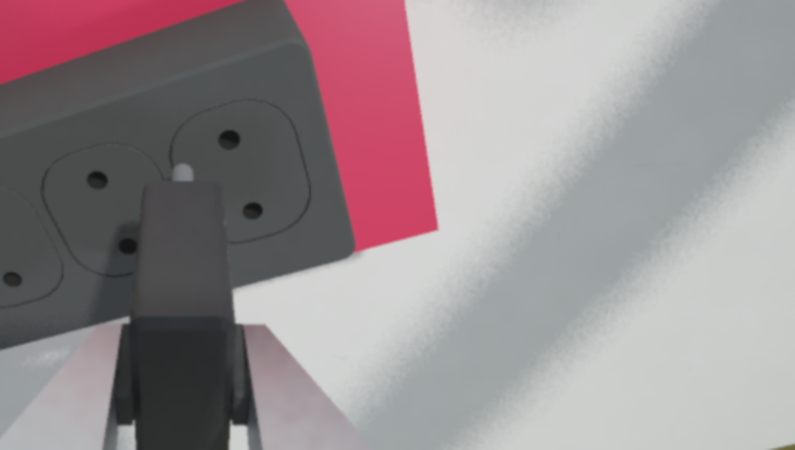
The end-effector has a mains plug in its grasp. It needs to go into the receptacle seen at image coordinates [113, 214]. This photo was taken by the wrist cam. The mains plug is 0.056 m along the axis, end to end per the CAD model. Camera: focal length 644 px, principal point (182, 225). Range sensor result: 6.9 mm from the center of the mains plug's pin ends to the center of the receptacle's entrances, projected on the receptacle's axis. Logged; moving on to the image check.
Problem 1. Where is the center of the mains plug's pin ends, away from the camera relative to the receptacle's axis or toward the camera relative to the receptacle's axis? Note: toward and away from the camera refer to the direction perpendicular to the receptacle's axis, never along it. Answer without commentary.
toward
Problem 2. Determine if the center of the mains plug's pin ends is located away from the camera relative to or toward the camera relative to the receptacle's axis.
toward
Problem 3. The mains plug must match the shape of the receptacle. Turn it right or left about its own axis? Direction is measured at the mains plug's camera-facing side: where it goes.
left
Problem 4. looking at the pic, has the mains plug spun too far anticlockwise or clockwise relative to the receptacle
clockwise
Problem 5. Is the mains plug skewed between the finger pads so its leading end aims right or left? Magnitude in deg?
0°
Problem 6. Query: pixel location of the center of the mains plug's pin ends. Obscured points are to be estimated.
(182, 210)
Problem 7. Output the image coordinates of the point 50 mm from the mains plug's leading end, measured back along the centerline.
(182, 381)
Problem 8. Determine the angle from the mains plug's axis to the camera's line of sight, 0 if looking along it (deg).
31°
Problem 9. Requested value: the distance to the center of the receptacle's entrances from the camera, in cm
15.0 cm
